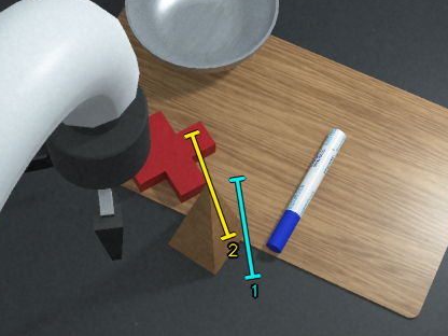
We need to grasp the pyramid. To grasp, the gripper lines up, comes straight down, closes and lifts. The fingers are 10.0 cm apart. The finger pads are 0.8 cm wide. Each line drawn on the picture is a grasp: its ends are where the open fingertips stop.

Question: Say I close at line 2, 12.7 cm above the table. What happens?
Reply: It's held firmly, and lifts cleanly.
